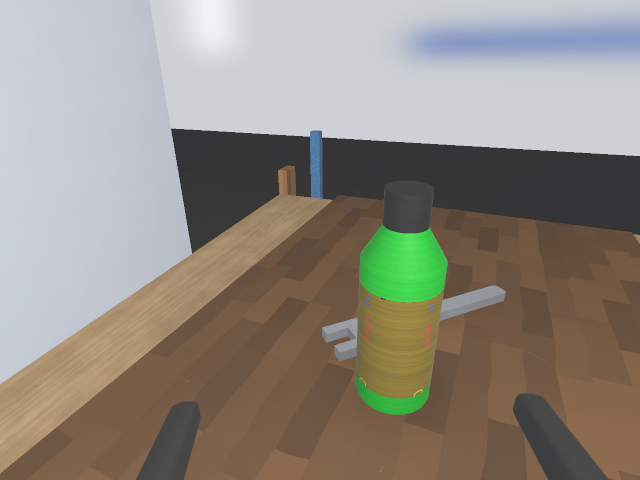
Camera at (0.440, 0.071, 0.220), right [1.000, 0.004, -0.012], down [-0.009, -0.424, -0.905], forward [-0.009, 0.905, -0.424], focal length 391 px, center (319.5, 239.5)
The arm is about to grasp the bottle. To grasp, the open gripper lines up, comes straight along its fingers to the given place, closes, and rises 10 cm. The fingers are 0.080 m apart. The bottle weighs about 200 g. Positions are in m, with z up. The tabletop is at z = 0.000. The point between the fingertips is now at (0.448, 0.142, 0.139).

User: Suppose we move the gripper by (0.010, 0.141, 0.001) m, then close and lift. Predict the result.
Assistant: A finger hits the bottle on the way in.

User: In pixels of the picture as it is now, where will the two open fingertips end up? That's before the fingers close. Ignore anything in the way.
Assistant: (286, 210) and (423, 207)
